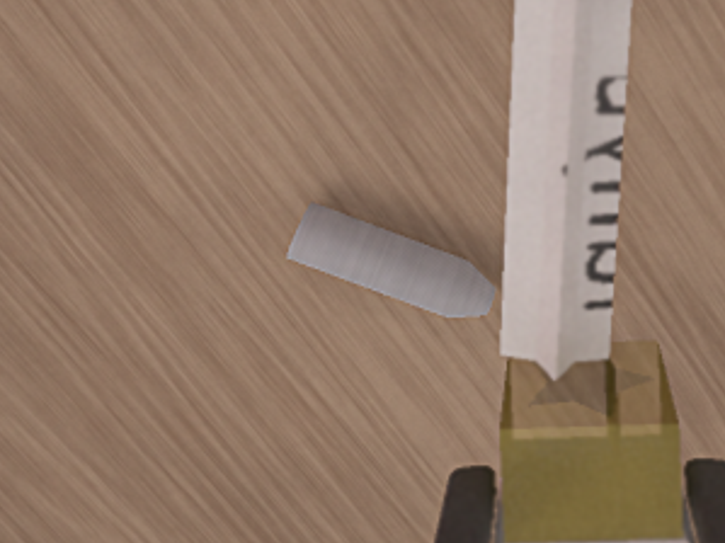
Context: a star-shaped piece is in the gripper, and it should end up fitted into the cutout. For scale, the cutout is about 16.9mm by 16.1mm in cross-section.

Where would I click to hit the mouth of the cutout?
[585, 380]

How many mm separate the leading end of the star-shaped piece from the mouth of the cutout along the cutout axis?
4.6 mm

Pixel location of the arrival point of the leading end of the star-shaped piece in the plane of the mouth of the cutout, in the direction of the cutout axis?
[555, 381]

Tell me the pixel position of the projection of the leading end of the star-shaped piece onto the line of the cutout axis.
[584, 345]

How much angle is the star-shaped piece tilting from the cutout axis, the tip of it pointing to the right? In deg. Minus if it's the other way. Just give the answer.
-5

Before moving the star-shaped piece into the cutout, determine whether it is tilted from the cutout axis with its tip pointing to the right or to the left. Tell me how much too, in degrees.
5° left

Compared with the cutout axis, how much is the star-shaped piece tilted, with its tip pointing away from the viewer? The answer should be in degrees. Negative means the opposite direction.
+6

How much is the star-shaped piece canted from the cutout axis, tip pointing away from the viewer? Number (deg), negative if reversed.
+6

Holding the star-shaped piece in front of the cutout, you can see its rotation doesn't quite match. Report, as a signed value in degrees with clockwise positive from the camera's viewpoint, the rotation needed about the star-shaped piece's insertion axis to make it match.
-16 degrees

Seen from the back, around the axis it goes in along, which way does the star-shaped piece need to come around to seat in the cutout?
Counterclockwise
